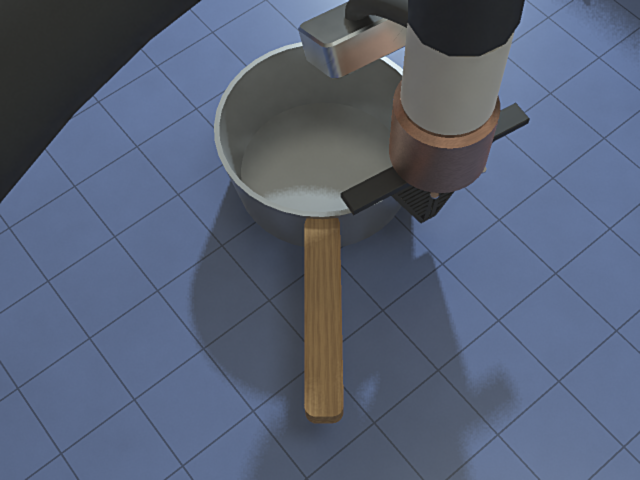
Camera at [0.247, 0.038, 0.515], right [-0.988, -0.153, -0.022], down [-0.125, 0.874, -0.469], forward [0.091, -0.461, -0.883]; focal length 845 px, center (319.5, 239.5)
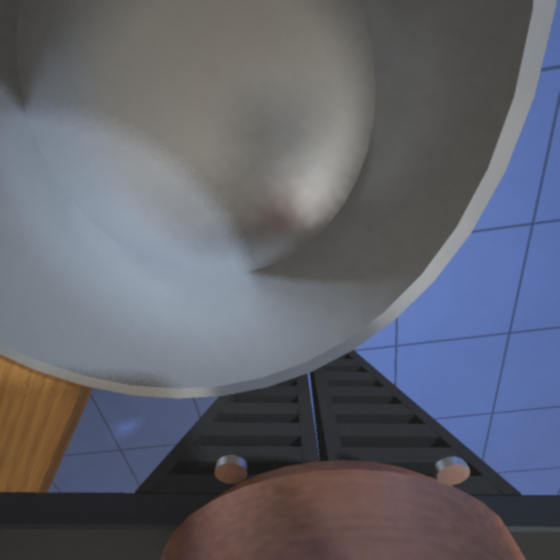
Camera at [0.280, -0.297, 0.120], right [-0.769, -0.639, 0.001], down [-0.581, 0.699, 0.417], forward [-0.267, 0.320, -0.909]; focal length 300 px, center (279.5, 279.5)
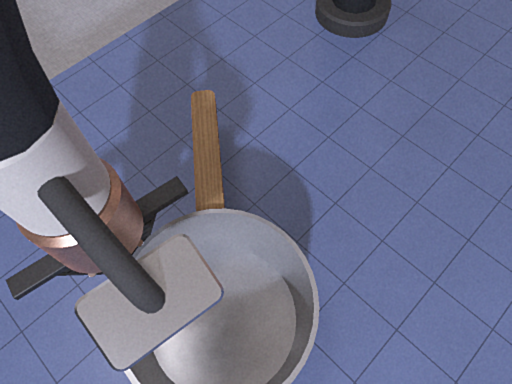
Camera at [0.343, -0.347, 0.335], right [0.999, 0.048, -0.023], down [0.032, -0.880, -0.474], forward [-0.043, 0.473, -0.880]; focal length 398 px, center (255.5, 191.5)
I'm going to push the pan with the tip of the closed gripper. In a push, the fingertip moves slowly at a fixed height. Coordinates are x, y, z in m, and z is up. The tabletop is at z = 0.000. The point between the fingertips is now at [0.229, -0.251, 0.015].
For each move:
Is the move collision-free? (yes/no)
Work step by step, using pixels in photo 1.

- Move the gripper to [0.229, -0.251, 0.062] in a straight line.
Path of the gripper's tip: [426, 216] to [432, 179]
Height above the table: 0.015 m to 0.062 m
Nothing is in the way.
Answer: yes
